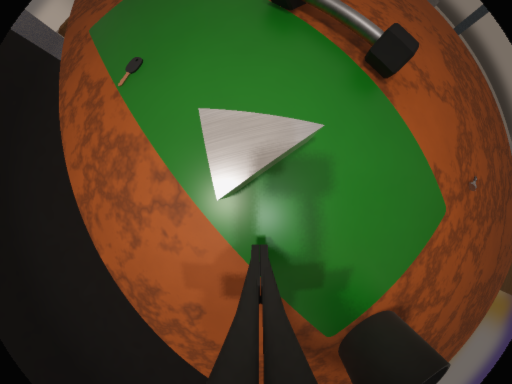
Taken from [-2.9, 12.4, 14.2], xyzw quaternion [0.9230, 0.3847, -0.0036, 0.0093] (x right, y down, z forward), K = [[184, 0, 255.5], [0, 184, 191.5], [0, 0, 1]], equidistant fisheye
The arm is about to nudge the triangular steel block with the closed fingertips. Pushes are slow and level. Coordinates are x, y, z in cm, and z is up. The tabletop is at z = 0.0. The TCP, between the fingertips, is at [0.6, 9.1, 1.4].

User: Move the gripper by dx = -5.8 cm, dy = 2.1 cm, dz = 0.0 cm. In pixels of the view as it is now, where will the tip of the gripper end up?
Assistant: [223, 177]

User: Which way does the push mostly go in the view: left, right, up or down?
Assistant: up

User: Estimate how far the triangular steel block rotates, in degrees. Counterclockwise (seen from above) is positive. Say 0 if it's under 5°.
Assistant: -27

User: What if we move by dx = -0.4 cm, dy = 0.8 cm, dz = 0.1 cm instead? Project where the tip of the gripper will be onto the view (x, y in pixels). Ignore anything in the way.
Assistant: [264, 244]

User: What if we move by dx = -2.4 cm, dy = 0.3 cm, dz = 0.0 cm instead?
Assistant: [239, 228]
